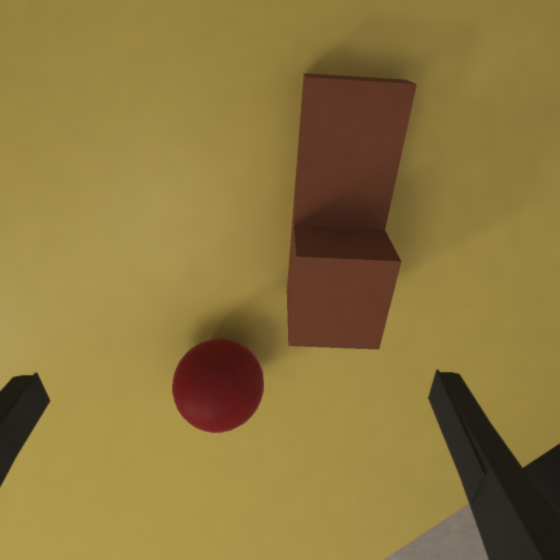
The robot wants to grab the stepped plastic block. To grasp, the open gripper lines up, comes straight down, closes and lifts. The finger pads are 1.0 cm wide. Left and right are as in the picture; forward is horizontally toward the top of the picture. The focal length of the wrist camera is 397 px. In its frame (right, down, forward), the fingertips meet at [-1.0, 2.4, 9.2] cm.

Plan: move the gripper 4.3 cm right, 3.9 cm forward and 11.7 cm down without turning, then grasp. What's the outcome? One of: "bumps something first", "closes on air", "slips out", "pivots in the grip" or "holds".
holds

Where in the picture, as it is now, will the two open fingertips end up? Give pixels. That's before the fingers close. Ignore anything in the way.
[251, 113] and [461, 112]

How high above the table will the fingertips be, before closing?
1.1 cm

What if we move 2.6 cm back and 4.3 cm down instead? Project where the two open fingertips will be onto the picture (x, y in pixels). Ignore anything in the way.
[127, 345] and [377, 343]

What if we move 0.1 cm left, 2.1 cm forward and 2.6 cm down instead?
[64, 255] and [412, 252]

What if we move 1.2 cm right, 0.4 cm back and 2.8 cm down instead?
[135, 322] and [437, 319]
